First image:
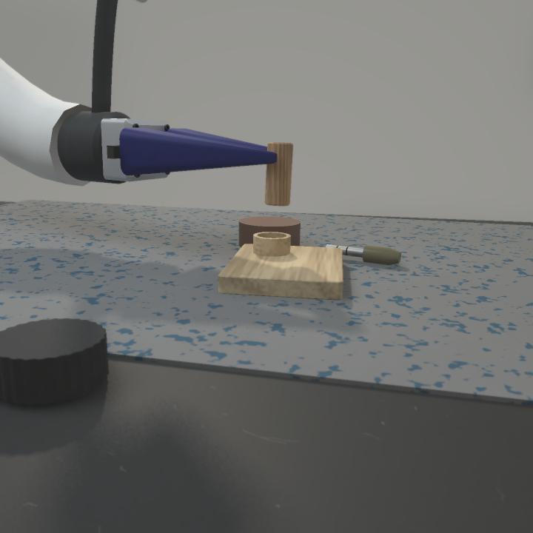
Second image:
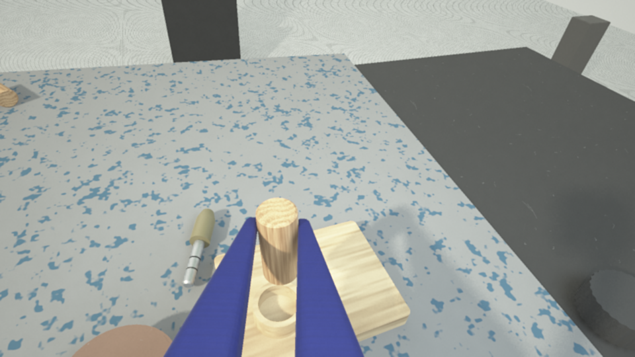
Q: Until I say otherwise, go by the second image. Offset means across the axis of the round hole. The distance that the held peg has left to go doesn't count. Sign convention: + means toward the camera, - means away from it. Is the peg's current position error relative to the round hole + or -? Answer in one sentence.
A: The error is -.
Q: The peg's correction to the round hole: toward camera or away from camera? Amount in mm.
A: Toward camera, 3.8 mm.
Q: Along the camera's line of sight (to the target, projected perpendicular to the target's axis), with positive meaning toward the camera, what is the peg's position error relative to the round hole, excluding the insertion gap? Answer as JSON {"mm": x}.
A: {"mm": -3.8}
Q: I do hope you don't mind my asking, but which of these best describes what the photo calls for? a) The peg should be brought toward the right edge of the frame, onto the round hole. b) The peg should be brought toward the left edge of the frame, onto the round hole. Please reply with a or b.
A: b
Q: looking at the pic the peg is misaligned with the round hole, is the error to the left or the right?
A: to the right
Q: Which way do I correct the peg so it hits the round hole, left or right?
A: left
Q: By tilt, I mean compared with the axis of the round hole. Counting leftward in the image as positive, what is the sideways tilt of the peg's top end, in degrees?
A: 3°
